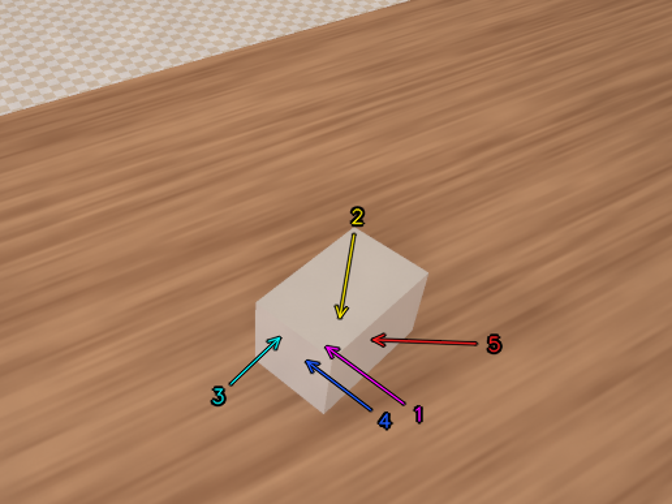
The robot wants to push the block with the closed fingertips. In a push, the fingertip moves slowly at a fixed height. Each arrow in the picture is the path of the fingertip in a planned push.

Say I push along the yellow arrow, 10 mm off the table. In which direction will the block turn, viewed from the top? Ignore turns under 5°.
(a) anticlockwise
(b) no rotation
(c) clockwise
b
